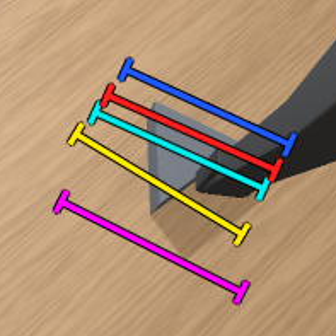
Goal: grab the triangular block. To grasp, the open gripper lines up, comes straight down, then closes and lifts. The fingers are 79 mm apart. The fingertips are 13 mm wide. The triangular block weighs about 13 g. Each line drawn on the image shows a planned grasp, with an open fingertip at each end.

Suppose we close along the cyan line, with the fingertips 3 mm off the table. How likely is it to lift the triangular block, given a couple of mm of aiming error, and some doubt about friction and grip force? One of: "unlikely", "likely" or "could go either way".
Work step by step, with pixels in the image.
Open fingertips: (95, 112) and (263, 188)
Way in: clear.
The fingers overlap it by 15 mm from their tips.
Width at the pads: 37 mm
Once gripped, the pads press on it about 25° from head-on.
Weight: about 13 g
Center of mass: (179, 155), 5 mm horizontally from the middle of where it's gripped
The pads can hold that.
Answer: likely
